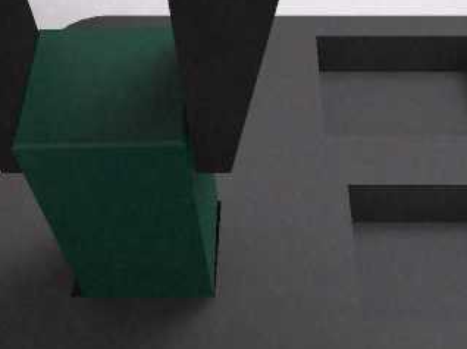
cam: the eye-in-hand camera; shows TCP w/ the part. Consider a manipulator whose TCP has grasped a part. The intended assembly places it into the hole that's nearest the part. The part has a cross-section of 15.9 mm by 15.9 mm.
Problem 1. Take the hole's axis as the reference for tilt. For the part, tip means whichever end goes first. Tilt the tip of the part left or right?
Left
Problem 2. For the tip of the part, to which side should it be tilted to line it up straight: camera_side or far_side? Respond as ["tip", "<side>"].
["tip", "camera_side"]
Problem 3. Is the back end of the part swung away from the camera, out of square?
No
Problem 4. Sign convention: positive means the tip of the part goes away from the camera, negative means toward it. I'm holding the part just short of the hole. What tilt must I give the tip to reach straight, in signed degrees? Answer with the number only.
-12
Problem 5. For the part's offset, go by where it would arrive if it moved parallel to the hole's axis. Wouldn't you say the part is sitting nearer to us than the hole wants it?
Yes
